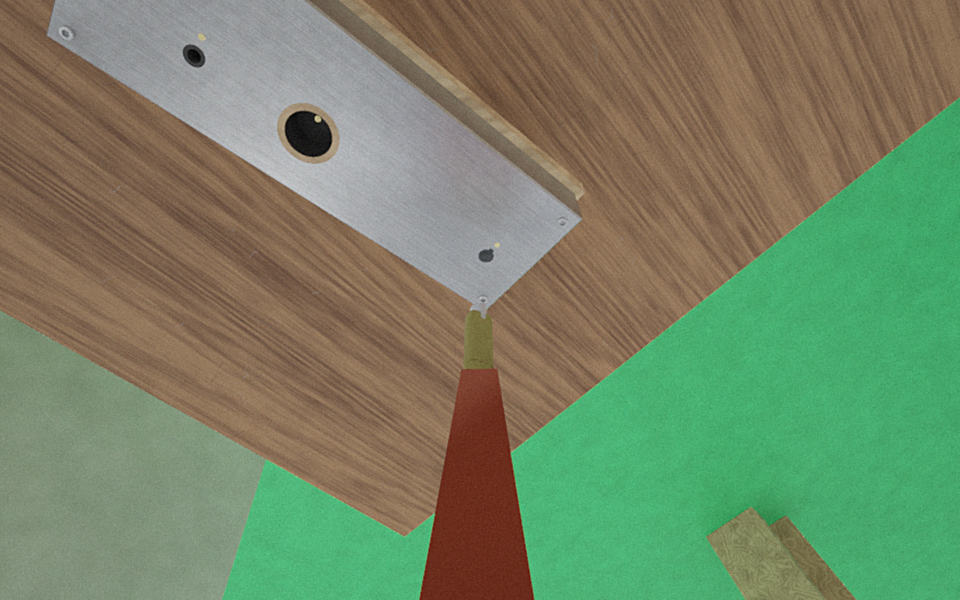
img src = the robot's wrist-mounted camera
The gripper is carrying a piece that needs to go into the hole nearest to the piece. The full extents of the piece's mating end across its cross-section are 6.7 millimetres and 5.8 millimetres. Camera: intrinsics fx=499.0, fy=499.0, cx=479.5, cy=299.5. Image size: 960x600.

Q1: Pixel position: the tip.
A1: (478, 308)

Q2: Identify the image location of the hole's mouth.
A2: (486, 256)

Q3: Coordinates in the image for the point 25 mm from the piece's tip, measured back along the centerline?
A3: (478, 360)

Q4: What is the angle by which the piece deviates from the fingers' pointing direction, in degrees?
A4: 0.0 deg

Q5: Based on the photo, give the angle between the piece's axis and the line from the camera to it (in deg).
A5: 41.4 deg

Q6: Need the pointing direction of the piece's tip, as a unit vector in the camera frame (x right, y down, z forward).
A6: [0.00, -0.65, 0.76]

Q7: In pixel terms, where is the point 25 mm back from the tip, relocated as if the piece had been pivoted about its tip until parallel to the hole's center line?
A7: (477, 358)

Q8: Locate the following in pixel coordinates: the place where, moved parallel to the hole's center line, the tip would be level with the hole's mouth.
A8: (479, 263)

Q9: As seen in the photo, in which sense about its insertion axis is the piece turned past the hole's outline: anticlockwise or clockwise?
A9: anticlockwise

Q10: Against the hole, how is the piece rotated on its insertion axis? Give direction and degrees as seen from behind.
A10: Anticlockwise 12.0°

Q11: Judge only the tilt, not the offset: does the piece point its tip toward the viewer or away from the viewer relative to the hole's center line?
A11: toward

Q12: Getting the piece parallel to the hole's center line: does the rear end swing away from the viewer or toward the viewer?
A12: toward

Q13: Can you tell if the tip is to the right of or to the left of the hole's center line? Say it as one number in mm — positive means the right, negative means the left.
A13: -3

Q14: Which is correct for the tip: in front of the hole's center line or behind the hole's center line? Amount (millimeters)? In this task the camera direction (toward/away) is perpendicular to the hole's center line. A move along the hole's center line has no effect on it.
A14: behind, 4 mm
